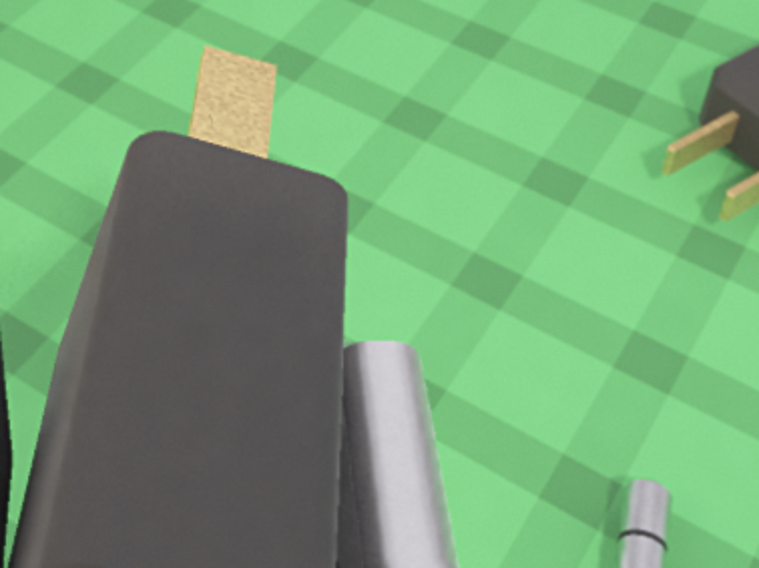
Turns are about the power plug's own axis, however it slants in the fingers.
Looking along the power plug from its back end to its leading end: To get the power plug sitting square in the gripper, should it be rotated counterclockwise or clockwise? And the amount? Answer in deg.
counterclockwise, 14°

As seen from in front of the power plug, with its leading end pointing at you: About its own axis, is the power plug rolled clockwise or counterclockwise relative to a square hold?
counterclockwise

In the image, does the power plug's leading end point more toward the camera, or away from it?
away
